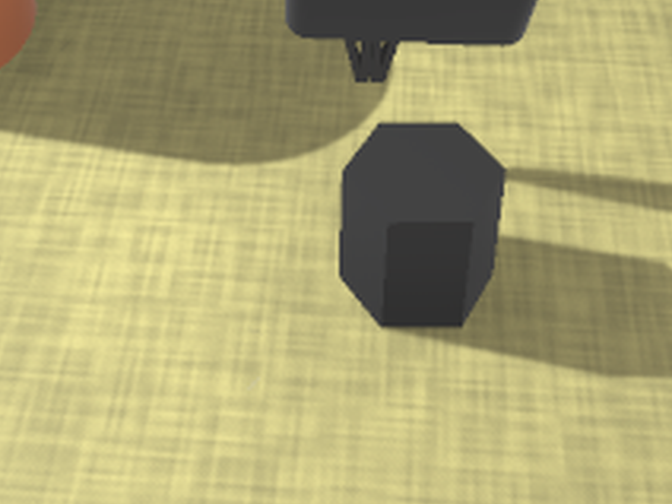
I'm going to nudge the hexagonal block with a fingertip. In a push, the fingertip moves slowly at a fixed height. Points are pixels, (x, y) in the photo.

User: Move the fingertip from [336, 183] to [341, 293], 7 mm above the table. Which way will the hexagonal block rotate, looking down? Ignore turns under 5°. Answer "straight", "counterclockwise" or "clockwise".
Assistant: counterclockwise
